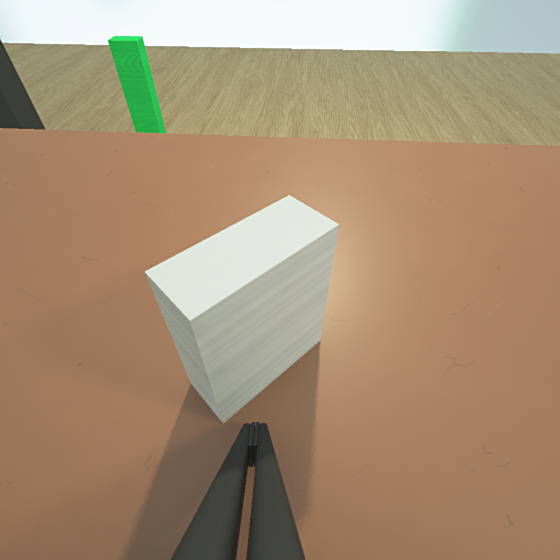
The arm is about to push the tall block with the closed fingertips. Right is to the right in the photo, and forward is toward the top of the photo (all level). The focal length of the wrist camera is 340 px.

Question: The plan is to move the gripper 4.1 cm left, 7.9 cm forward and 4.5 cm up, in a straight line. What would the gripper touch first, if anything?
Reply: The tall block
